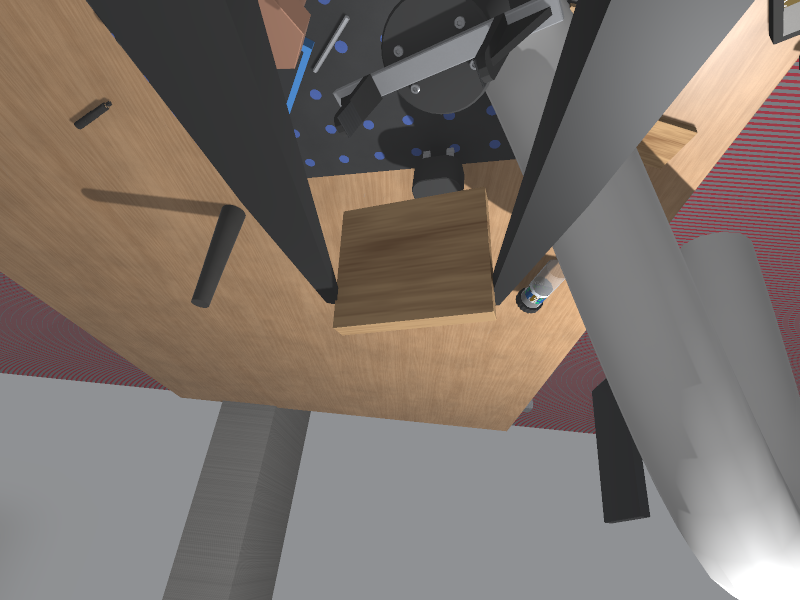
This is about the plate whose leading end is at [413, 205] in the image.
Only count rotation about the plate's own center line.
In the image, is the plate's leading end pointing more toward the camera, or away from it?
Away
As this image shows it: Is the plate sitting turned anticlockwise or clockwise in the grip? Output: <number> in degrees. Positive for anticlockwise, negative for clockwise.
17
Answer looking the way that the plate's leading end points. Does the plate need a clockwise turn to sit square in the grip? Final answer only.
Yes
